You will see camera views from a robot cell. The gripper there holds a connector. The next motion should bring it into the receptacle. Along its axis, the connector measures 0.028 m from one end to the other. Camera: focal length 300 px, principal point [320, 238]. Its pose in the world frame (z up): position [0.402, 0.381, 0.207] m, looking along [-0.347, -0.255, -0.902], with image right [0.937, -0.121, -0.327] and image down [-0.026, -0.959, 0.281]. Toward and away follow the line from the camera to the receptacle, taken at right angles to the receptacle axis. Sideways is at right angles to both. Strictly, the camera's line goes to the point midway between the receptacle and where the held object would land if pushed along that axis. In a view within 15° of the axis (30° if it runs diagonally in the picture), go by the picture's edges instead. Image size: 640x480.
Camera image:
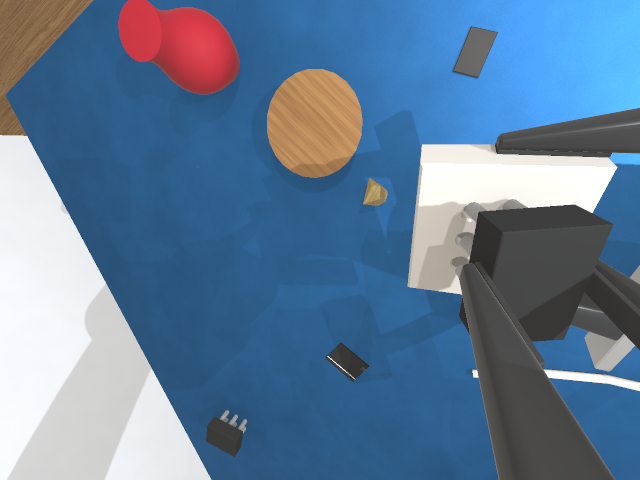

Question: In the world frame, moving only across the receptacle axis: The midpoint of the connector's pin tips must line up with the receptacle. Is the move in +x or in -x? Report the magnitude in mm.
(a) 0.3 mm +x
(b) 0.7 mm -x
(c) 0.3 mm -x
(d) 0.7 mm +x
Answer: d

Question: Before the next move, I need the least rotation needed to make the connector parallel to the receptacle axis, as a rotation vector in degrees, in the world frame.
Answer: [8, -17, -7]

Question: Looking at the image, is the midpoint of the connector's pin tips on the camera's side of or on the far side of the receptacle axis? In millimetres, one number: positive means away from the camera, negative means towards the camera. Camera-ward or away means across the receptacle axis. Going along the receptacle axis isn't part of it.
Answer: -5.2

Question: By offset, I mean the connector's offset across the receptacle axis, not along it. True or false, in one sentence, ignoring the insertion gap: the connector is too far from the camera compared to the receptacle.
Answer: False, it is not too far from the camera.

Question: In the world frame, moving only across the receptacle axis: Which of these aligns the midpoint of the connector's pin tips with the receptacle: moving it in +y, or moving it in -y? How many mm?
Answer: 4.8 mm -y

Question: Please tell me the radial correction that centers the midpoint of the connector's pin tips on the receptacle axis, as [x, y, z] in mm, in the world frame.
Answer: [0.7, -4.8, -1.9]

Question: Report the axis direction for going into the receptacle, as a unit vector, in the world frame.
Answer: [0.03, 0.38, -0.93]

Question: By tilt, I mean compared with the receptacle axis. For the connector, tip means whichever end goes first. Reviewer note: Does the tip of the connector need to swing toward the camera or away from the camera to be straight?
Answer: The tip needs to swing 3.9° toward the camera.

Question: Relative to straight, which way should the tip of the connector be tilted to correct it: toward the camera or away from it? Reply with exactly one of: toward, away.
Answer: toward

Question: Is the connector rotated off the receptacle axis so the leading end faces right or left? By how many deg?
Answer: 19.9° left

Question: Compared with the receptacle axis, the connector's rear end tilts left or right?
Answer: Right

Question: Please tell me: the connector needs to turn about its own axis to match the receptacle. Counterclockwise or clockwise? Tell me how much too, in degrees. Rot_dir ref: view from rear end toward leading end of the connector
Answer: 0.3° counterclockwise

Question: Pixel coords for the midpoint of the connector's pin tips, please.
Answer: [484, 240]

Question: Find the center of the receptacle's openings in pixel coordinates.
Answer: [483, 241]

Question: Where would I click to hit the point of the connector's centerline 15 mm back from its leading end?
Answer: [509, 264]

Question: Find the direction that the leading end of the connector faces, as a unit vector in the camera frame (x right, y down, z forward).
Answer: [0.00, -0.48, 0.88]

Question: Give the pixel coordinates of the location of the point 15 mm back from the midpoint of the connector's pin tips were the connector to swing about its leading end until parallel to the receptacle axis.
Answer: [490, 270]

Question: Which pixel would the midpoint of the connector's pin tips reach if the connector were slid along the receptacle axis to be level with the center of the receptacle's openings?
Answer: [482, 230]
